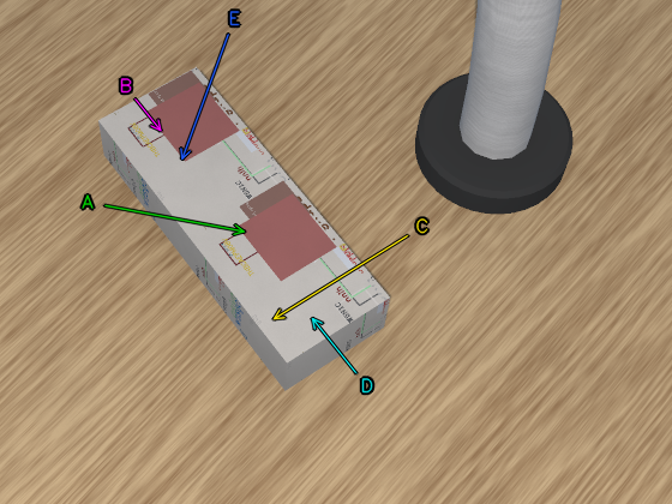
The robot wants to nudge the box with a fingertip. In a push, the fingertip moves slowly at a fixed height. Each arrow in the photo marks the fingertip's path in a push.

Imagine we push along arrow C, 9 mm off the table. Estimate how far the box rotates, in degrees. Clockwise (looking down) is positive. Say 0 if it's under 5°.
27

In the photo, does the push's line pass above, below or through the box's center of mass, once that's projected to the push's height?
Below it

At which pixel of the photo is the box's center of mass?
(239, 222)

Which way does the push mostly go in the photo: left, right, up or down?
left
